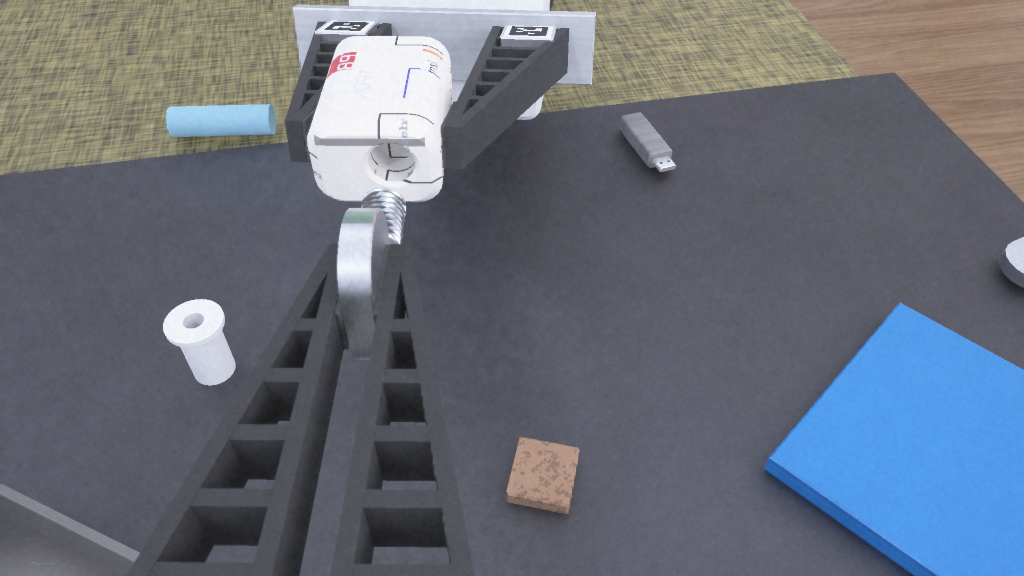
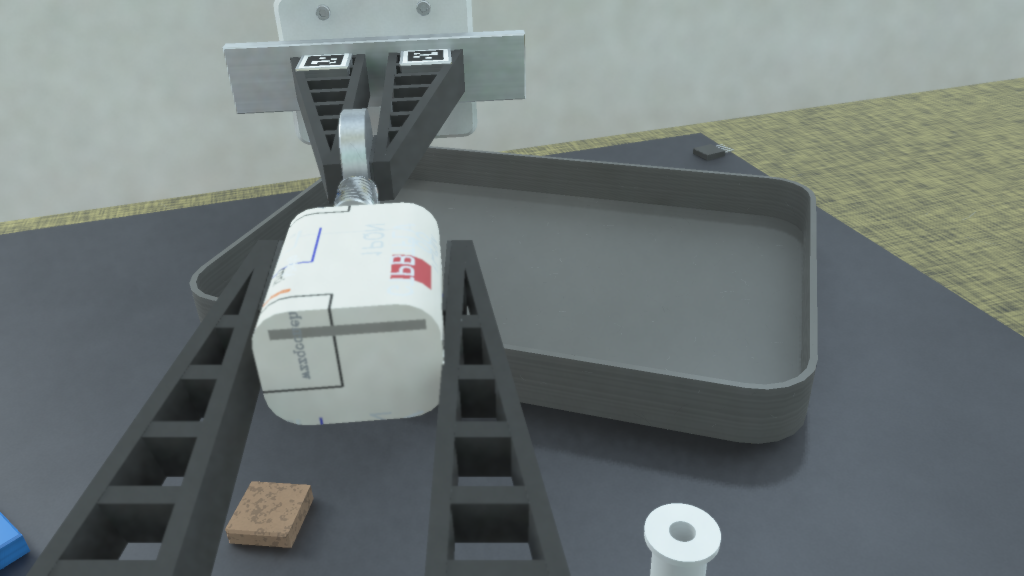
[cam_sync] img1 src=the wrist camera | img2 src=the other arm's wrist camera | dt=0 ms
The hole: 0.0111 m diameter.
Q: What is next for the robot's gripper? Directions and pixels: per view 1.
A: It's lined up and straight, so push it straight in.

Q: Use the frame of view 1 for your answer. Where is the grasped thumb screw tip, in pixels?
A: (384, 204)

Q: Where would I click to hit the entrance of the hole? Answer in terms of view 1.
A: (391, 165)

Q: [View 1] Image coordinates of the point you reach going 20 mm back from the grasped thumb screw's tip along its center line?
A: (372, 267)

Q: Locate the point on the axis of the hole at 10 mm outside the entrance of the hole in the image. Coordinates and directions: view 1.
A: (386, 192)

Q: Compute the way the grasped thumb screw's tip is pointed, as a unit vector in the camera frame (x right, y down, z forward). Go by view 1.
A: [0.00, -0.72, 0.69]

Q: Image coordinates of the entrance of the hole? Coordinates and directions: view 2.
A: (348, 247)

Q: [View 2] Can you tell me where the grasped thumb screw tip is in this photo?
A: (353, 218)

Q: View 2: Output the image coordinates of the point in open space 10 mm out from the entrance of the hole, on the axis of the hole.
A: (352, 226)

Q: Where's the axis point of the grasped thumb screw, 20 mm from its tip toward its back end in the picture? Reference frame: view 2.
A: (359, 183)

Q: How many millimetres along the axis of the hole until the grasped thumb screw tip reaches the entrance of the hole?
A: 13.9 mm

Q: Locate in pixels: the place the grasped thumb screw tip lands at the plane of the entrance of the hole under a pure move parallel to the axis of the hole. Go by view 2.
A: (347, 247)

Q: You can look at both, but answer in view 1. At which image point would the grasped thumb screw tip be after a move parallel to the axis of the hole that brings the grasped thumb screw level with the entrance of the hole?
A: (391, 165)

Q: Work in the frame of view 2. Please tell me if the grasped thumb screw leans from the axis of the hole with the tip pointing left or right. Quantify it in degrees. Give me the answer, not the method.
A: 0 degrees

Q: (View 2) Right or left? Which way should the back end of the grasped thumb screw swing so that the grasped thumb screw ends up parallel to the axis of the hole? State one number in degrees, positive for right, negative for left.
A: 0
